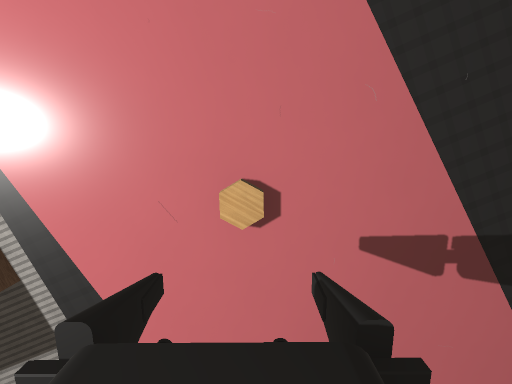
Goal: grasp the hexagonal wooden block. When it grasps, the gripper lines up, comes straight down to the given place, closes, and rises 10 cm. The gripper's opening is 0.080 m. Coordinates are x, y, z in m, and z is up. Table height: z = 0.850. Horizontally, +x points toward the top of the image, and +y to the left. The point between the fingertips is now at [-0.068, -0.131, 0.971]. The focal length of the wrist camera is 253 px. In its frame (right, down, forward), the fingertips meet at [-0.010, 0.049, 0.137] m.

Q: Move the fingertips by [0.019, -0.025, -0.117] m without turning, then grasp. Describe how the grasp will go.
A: A finger hits the hexagonal wooden block on the way in.

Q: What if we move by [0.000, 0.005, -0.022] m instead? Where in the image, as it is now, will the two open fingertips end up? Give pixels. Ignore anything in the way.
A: [167, 264] and [295, 263]

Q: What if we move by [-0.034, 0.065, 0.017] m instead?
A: [25, 364] and [185, 363]

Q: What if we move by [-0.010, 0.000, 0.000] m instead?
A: [164, 300] and [310, 299]

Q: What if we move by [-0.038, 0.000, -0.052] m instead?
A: [190, 291] and [294, 291]
